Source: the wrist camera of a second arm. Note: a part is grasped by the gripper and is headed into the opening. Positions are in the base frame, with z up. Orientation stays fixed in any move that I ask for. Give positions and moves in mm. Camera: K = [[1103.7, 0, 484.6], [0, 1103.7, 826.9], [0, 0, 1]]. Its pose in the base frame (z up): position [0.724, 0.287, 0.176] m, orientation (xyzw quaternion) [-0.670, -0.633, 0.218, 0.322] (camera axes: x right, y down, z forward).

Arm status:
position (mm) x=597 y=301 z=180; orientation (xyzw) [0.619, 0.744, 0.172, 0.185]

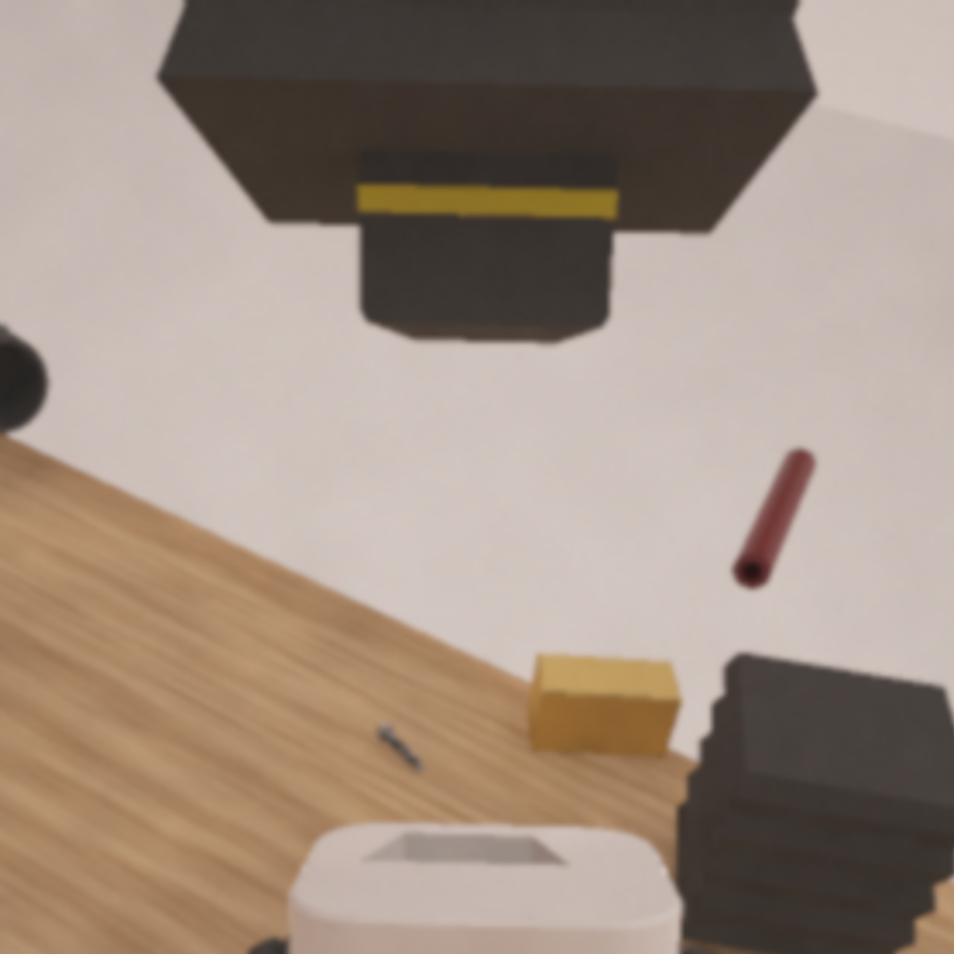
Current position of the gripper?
x=597 y=301 z=180
